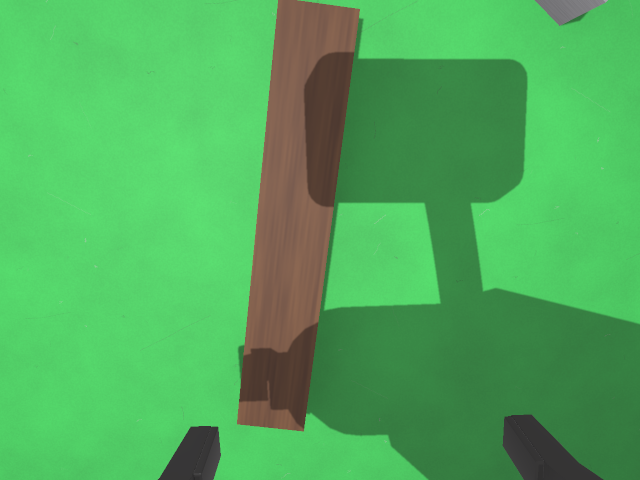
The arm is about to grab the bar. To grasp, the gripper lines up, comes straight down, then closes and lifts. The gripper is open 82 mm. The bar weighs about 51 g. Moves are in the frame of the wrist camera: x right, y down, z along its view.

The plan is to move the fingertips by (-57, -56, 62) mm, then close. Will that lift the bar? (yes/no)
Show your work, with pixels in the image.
Open fingertips: (120, 245) and (310, 238)
Their height above the table: 6 mm
Way in: a finger hits the bar at (315, 253).
Answer: no
